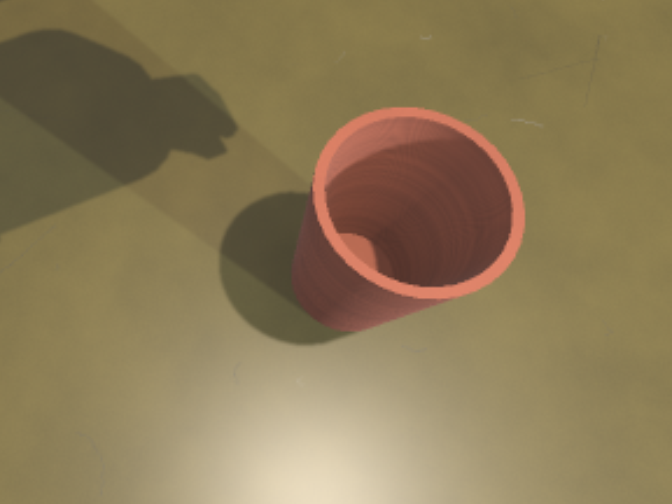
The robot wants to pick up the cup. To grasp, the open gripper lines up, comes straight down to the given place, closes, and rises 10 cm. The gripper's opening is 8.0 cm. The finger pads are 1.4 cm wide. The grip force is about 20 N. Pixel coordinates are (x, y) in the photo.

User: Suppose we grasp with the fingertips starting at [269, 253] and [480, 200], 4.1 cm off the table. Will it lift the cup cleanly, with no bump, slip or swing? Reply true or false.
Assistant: true
